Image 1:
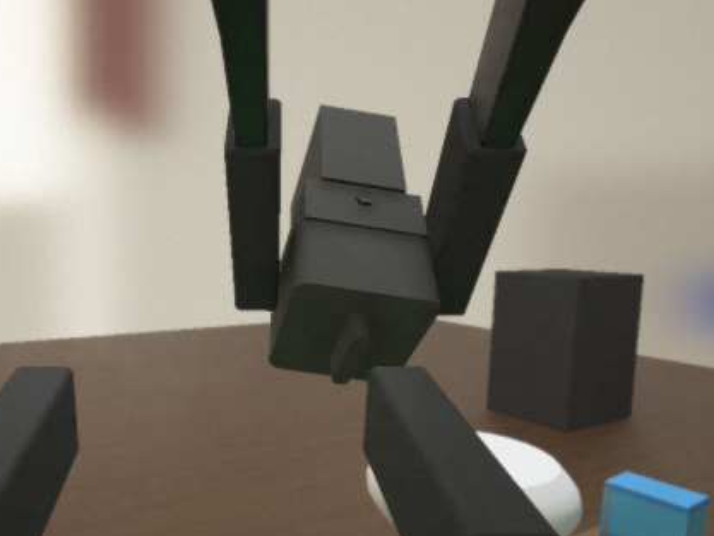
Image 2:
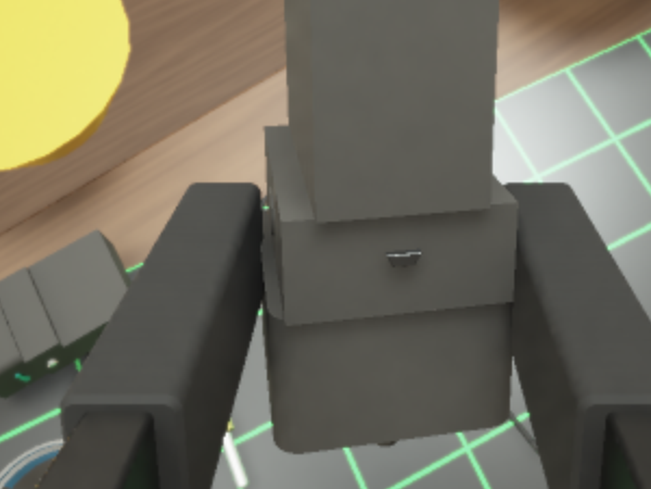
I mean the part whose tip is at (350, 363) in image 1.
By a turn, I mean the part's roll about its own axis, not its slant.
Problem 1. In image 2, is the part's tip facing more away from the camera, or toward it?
Away
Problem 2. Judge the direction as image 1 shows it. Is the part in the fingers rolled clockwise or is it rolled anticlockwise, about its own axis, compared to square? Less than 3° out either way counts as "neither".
Clockwise
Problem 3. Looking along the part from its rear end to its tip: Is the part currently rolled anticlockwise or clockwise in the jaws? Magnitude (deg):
Anticlockwise, 11.1°
